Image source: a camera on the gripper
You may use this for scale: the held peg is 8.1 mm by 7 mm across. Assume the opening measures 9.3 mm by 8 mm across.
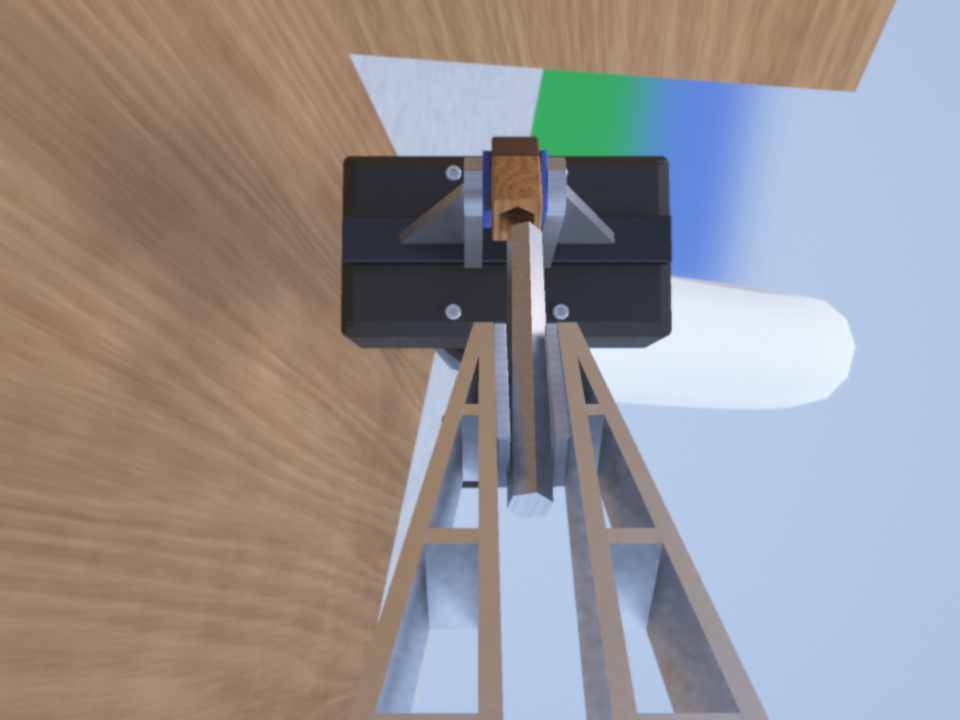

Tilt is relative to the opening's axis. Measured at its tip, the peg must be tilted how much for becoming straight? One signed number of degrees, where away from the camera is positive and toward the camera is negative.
-5°
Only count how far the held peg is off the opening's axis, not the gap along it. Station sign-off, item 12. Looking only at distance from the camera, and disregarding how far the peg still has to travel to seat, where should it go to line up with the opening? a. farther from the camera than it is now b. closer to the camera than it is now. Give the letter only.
a
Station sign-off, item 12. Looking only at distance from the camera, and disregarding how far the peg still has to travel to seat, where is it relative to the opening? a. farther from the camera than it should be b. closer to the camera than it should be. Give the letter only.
b
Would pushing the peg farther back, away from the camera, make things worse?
No
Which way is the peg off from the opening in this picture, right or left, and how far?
Right, 1.5 mm
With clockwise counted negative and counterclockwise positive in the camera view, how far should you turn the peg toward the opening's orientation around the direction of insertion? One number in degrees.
+13°
